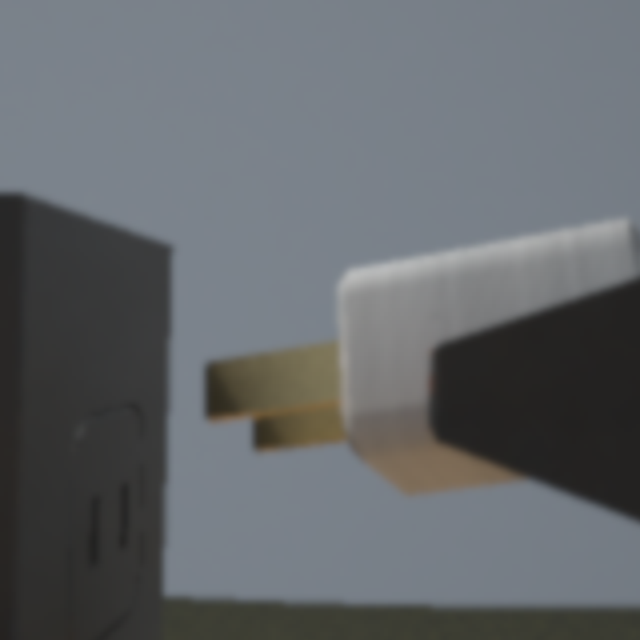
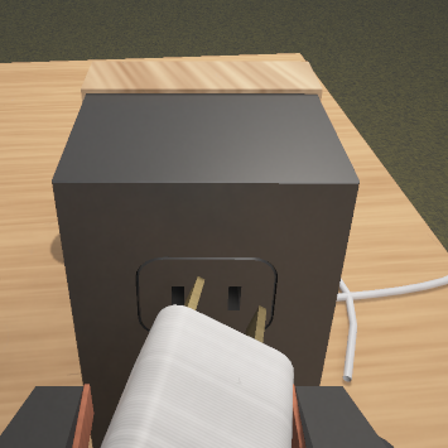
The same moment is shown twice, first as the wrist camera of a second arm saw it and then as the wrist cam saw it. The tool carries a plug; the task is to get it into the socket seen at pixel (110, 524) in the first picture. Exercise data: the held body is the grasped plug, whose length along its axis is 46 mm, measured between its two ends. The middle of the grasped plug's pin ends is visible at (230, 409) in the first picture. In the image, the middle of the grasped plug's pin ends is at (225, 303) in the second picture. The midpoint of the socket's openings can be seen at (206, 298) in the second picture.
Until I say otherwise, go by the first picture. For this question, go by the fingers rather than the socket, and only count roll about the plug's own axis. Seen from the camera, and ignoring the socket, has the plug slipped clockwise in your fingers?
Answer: Yes
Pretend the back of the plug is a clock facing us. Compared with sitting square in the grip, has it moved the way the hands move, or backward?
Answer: It has moved the way the hands move, 21.4°.
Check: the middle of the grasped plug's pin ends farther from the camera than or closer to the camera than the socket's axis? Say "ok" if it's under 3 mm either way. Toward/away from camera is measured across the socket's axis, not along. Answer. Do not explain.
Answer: ok
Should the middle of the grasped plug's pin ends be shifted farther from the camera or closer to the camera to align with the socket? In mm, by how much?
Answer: 1.7 mm closer
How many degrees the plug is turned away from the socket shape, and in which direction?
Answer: 20.2° clockwise
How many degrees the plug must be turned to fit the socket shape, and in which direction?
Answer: 20.2° counterclockwise
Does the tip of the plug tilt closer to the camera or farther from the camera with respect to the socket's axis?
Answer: farther
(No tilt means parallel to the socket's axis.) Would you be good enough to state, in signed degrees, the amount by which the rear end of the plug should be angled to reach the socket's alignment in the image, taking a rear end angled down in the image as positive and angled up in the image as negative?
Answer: +8.7°
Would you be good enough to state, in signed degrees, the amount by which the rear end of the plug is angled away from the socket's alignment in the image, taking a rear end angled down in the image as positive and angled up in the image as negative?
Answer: -8.7°
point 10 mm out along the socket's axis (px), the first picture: (201, 530)
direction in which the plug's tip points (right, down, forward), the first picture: [-0.87, 0.17, 0.46]
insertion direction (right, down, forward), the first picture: [-0.96, -0.02, 0.27]
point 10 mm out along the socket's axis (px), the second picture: (207, 337)
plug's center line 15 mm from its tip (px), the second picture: (212, 362)
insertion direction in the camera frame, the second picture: [0.00, -0.47, 0.88]
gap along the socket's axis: 12.2 mm
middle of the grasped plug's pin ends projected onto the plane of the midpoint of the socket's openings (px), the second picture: (222, 256)
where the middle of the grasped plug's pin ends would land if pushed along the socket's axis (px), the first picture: (120, 405)
